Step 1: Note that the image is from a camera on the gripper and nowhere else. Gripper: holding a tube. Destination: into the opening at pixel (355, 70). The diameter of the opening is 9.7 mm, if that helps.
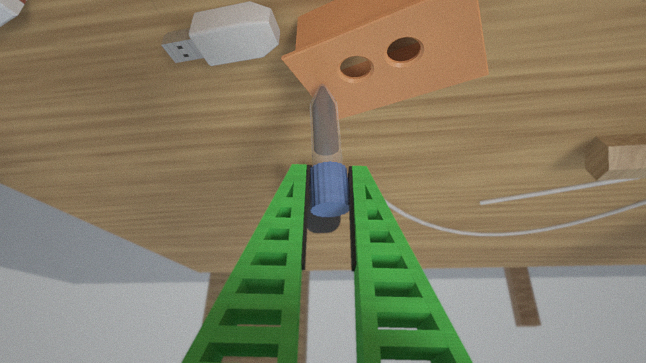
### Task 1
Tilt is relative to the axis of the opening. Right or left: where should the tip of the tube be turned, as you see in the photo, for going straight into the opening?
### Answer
right
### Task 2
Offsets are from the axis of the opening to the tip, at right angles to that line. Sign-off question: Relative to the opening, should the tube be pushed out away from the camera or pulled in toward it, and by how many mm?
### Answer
In toward the camera, 6.7 mm
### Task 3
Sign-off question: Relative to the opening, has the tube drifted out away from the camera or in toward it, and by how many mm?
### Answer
Out away from the camera, 6.7 mm
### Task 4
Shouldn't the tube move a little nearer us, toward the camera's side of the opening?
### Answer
Yes
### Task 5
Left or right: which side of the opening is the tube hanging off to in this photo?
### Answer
left
